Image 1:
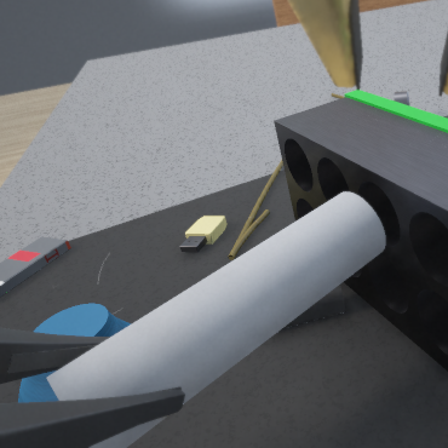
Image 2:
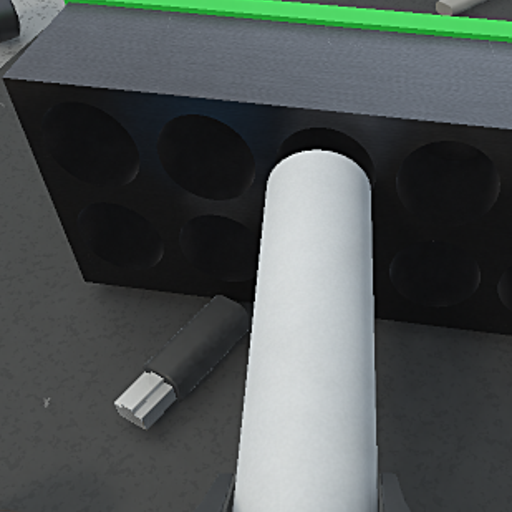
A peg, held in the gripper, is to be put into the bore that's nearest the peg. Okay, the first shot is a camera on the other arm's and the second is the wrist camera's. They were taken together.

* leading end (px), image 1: (359, 223)
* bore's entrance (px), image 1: (378, 214)
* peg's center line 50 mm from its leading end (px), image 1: (259, 293)
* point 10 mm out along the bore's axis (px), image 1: (358, 223)
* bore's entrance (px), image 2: (325, 172)
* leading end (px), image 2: (319, 193)
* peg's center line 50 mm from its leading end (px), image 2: (313, 331)
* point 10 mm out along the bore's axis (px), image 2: (318, 193)
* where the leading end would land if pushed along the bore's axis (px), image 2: (325, 172)
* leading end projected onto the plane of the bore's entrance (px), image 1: (378, 214)
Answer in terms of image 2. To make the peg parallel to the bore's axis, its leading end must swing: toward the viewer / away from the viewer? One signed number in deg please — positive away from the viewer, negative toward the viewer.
1
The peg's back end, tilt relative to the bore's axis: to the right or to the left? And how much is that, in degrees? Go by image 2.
right, 10 deg
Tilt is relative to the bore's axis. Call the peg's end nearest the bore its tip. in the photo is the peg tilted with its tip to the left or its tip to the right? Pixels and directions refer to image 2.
left
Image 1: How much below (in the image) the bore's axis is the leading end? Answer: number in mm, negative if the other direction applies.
0
